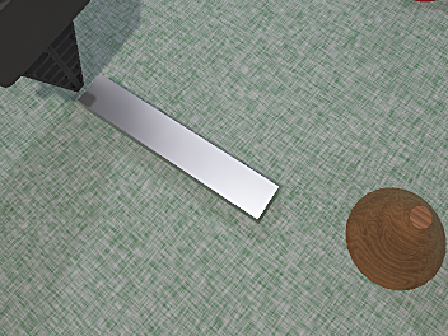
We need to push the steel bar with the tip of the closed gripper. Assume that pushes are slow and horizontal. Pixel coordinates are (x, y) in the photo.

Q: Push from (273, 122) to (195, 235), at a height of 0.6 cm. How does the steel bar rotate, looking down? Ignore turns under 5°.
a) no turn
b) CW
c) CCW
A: b

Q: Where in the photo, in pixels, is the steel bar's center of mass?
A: (176, 145)
